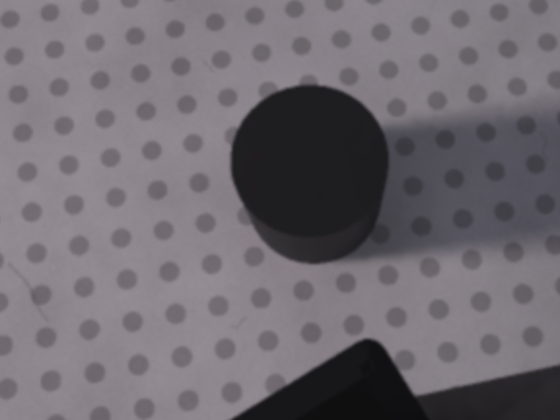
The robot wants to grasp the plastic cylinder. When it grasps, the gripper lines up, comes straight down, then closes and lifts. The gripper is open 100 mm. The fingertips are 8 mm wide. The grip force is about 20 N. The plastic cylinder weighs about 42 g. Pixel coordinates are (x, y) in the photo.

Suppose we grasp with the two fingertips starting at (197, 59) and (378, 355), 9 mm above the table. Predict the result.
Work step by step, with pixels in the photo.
Way in: clear.
The fingers overlap it by 30 mm from their tips.
Width at the pads: 37 mm
Once gripped, the pads press on it about 15° from head-on.
Weight: about 42 g
Center of mass: (312, 180), 9 mm horizontally from the middle of where it's gripped
The pads can hold that.
Answer: It's held firmly, and lifts cleanly.
